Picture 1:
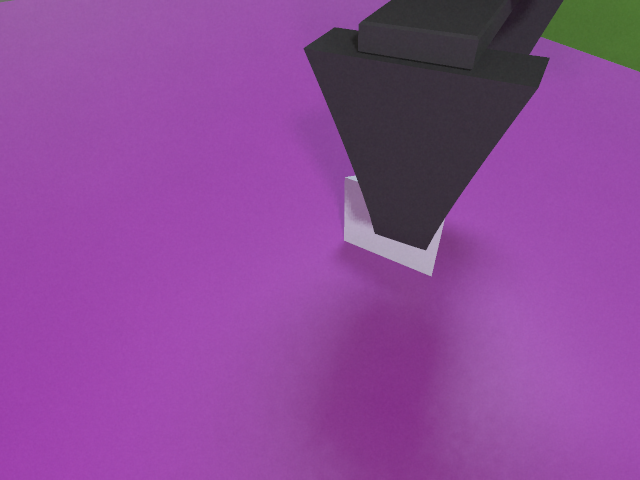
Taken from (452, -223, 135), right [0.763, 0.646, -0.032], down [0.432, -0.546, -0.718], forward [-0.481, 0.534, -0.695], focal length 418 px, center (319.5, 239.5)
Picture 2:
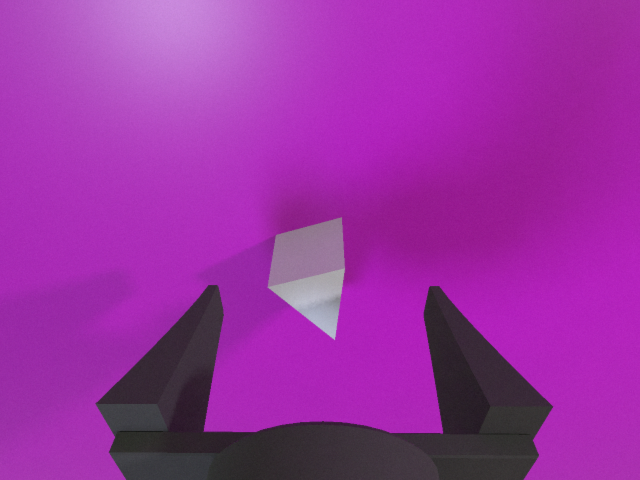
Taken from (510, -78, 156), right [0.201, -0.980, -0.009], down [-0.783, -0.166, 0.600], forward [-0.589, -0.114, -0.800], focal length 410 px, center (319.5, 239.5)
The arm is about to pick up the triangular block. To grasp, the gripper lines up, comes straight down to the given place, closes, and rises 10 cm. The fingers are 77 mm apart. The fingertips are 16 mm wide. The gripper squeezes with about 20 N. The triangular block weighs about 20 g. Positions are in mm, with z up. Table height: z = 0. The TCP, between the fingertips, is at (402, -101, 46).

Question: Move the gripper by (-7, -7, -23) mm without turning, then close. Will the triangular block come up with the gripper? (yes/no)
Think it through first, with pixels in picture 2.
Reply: Open fingertips: (247, 274) and (425, 275)
Their height above the table: 23 mm
Way in: clear.
The fingers overlap it by 13 mm from their tips.
Width at the pads: 31 mm
Once gripped, the pads press on it about 5° from head-on.
Weight: about 20 g
Center of mass: (316, 271), 5 mm horizontally from the middle of where it's gripped
The pads can hold that.
Answer: yes
